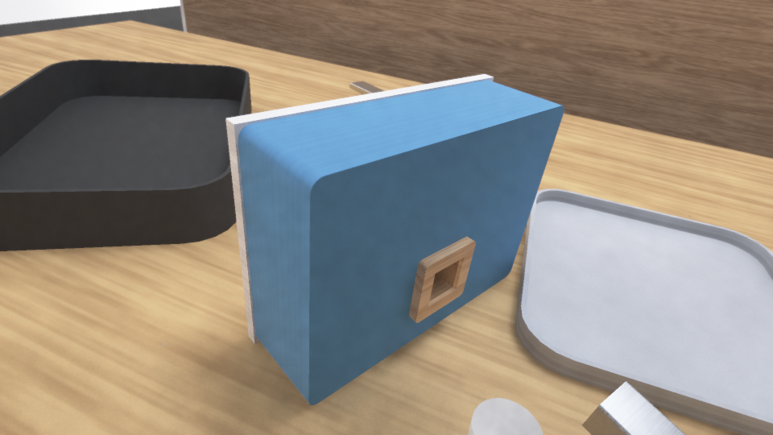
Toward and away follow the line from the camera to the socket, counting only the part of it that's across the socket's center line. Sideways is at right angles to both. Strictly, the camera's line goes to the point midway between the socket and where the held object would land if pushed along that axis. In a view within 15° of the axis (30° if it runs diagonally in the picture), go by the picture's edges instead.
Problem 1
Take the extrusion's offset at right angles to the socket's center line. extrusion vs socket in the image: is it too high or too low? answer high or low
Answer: low
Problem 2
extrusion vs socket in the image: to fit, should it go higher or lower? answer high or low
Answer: high
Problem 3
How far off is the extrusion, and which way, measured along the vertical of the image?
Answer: 1.3 mm toward the bottom
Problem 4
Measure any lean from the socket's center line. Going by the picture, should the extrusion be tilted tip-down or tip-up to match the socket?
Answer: tip-down
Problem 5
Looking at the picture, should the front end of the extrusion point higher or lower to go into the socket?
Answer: lower
